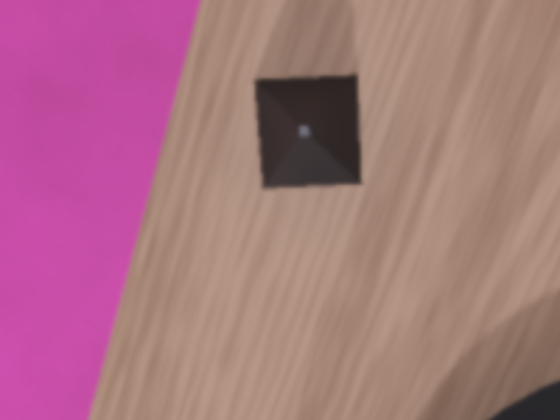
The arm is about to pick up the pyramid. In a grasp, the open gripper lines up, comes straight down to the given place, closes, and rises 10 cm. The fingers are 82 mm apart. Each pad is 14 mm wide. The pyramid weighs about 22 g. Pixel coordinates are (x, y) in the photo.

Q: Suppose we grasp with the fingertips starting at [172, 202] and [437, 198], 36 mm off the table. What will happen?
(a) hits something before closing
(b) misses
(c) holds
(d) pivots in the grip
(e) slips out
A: b
